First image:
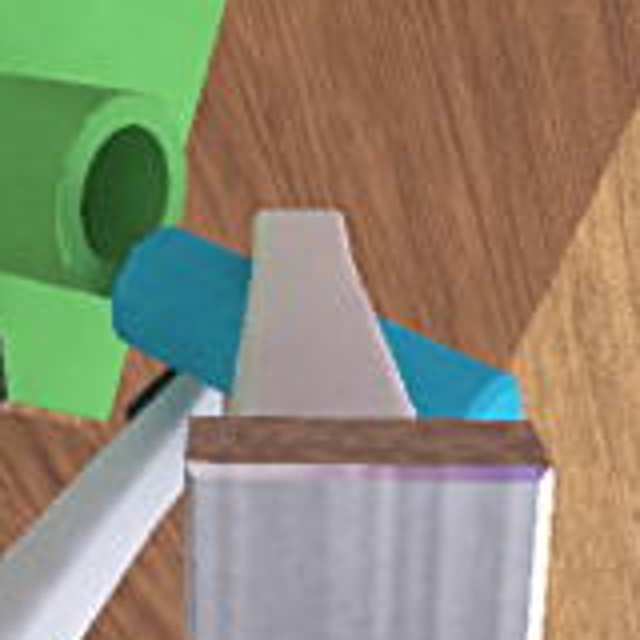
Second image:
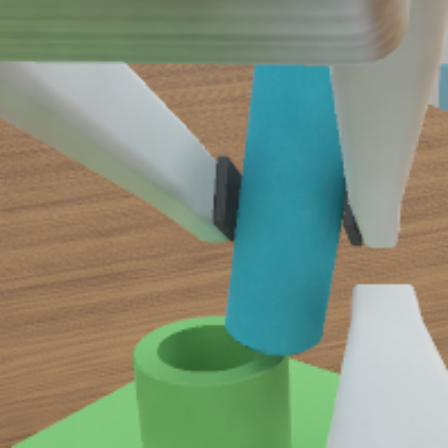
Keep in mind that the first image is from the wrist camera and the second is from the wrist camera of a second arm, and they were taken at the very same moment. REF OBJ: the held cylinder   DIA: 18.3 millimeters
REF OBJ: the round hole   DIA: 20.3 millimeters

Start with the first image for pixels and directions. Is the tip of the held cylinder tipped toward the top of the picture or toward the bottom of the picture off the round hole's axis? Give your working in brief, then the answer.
Tip at [147, 283]
30 mm back along its center line: [318, 365]
If it were straight, that would be at [330, 325]
The difference has a component of 41.5 px toward the bottom of the picture
At about 7.61 px/mm, that's 41.5 / 7.61 = 5.5 mm
Its tail end leans asin(5.5 / 30) = 11° that way, so its tip points toward the top of the picture
Final answer: up
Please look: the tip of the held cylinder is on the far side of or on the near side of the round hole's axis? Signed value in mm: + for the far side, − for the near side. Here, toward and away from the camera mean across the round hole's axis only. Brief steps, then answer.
The first image: tip at [147, 283], round hole at [126, 196]
The second image: tip at [273, 333], round hole at [210, 347]
Let g be the gap along the axis, d the offset away from the first image's camera, and s the offset downward in the first image
s ≈ 11.4 mm
In the first image it looks 5.2 mm out along the axis: 0.8 g + 0.6 d - 0.02 s = 5.2
In the second image it looks 11.7 mm across the axis (right is positive): 0.6 d + 0.8 s = 11.7
Solving: g = 3.6 mm, d = 4.3 mm
Final answer: 4.3
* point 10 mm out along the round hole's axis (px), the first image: [184, 207]
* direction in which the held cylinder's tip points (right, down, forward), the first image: [-0.78, -0.36, 0.51]
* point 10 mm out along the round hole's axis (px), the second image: [207, 299]
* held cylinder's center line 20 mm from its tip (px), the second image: [287, 236]
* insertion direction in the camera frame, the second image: [0.01, 0.89, 0.45]
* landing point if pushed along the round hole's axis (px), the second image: [273, 351]
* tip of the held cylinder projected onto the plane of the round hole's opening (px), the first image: [127, 278]
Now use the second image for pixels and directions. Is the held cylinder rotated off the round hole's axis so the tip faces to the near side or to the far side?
far side
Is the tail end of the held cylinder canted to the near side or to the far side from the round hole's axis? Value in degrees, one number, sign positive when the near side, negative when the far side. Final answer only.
6
